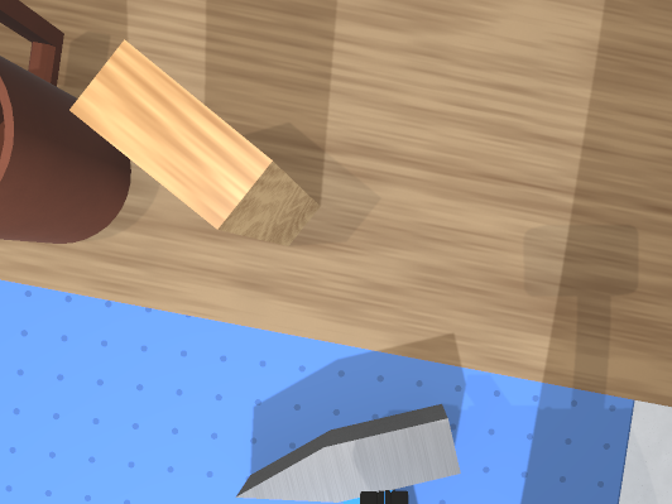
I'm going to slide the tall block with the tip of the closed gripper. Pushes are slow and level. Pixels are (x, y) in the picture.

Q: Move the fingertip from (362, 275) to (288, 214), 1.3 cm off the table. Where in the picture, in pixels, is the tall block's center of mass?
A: (229, 171)

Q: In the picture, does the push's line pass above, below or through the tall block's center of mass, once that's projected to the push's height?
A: Through it

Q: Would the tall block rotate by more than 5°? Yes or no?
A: No
